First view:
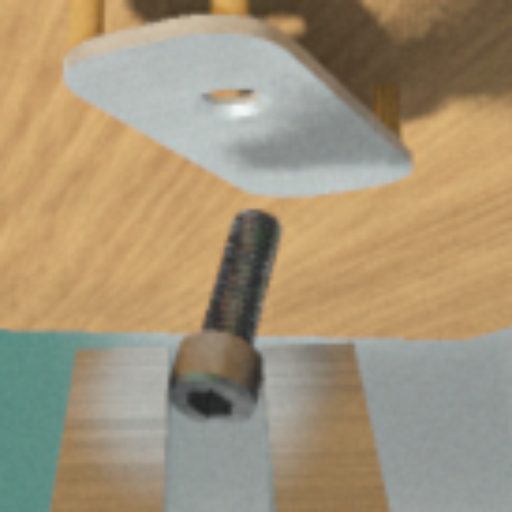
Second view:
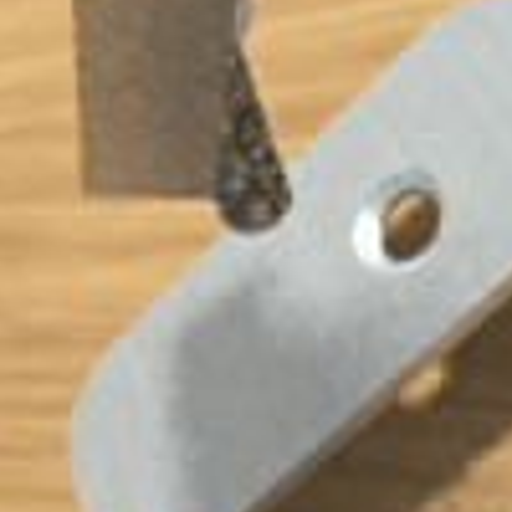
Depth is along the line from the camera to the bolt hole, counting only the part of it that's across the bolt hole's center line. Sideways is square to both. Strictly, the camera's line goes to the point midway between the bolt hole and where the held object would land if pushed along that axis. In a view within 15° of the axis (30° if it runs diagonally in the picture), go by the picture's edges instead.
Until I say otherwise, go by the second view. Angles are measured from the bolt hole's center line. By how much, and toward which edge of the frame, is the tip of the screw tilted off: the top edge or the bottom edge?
28° toward the bottom edge
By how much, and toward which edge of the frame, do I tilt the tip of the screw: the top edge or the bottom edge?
28° toward the top edge
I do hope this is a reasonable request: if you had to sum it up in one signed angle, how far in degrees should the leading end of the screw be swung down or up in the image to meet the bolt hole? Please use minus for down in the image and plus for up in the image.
+28°
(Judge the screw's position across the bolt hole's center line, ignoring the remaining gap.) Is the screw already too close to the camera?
No
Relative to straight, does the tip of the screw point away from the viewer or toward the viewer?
away
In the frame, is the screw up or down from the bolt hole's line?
It's down from the line in the frame.
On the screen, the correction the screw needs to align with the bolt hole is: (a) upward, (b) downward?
(a) upward
